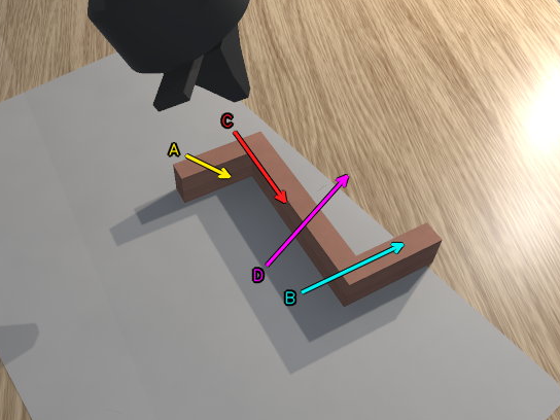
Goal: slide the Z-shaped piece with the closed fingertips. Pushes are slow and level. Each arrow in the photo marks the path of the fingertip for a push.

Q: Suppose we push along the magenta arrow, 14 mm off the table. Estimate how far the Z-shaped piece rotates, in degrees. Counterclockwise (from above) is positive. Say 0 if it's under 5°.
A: 33
